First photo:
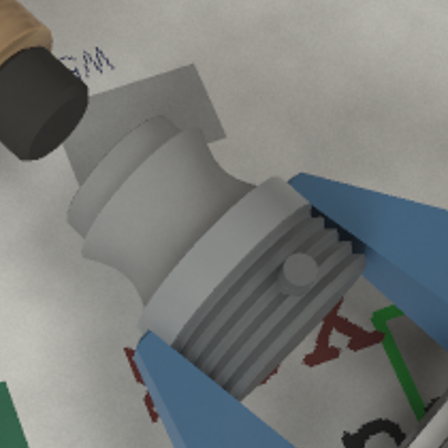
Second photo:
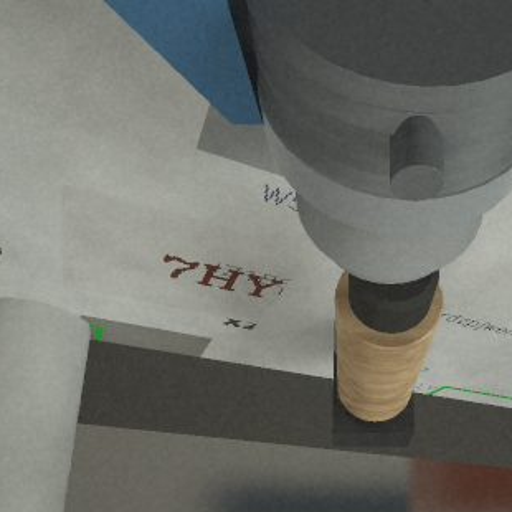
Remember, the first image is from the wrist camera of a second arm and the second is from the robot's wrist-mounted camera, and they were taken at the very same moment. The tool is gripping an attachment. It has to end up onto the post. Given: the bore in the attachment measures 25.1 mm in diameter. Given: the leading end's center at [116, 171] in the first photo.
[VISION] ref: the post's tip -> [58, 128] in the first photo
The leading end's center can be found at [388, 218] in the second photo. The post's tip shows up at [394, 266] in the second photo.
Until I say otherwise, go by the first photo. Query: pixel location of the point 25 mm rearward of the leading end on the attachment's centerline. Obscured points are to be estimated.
[190, 238]
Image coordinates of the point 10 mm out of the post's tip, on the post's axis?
[87, 154]
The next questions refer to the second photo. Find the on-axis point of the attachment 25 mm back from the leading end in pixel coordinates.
[397, 142]
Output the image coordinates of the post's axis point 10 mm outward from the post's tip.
[398, 246]
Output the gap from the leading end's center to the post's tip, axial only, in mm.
17.3
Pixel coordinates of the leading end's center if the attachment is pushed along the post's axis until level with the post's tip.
[383, 256]
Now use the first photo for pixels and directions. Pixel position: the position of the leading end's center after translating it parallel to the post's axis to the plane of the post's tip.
[67, 125]
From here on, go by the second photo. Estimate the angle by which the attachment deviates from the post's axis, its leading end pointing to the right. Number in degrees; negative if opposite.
0
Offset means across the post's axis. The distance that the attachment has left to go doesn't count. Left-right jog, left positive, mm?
-3.5 mm
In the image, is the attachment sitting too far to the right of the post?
No
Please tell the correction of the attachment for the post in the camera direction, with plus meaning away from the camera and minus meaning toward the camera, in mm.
-2.5 mm
